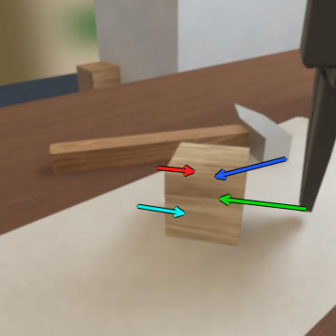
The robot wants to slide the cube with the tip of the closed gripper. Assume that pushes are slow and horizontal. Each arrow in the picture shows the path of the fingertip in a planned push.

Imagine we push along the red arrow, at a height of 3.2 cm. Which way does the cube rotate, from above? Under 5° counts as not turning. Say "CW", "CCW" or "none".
CW
